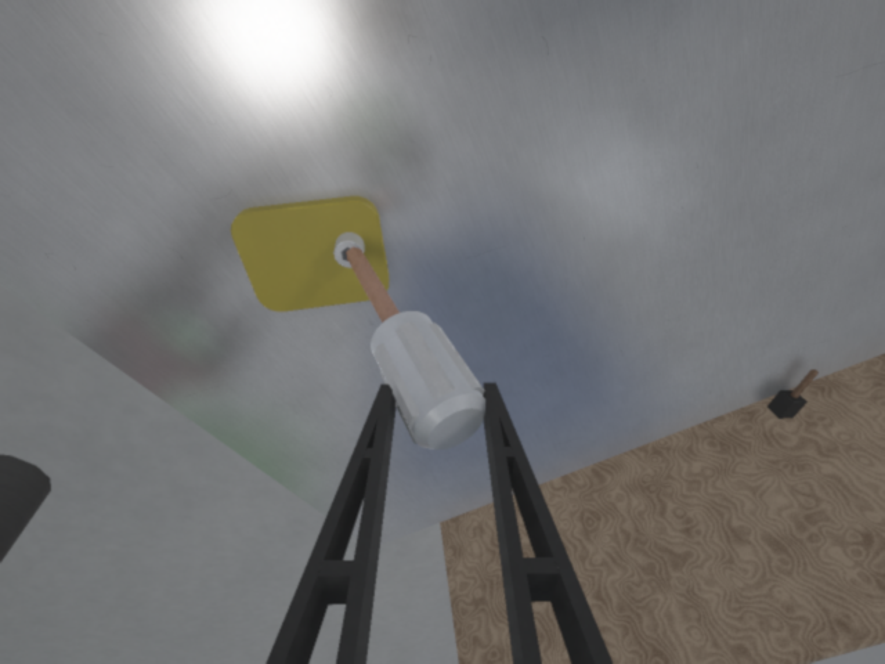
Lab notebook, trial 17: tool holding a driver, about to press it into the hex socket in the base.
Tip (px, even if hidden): [353, 253]
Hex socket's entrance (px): [349, 254]
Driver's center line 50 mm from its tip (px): [390, 317]
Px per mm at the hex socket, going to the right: 2.1
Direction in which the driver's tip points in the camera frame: [-0.43, -0.63, 0.65]
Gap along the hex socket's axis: 3.1 mm
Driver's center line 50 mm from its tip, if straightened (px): [348, 312]
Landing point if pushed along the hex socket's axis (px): [353, 250]
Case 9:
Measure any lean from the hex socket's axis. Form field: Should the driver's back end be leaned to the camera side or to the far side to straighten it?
The back end should be leaned 3° to the camera side.
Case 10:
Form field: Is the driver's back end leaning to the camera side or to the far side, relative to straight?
The back end leans 3° to the far side.
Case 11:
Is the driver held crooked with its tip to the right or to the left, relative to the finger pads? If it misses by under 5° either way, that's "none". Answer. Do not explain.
Left
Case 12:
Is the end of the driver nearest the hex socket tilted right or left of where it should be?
left
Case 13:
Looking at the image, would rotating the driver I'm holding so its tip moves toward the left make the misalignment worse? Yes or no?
Yes
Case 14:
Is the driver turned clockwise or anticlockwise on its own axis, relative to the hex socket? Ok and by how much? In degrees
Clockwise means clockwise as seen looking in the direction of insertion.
Clockwise, 4°
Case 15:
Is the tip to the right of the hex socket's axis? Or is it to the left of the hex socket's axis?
Right
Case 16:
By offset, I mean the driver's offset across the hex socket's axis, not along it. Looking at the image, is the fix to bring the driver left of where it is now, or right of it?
The fix is to bring it left.
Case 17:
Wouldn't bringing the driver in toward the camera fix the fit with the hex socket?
No
